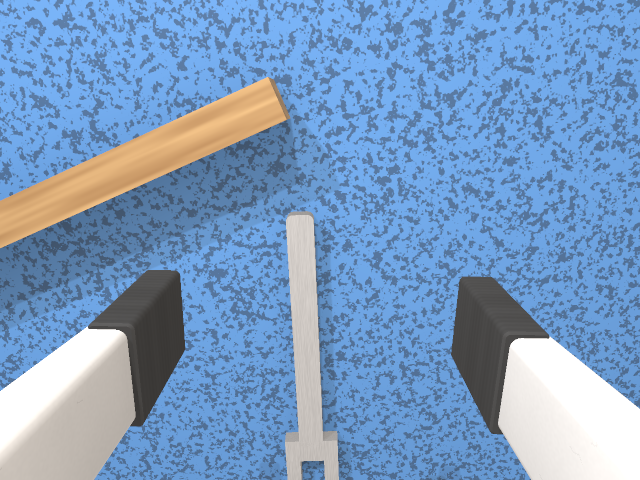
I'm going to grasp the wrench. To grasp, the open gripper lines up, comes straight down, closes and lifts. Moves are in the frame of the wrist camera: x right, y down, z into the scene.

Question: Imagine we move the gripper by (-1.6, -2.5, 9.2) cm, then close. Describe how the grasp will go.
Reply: It's held firmly, and lifts cleanly.

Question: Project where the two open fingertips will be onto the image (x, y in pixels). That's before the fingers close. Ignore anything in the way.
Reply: (206, 230) and (365, 234)
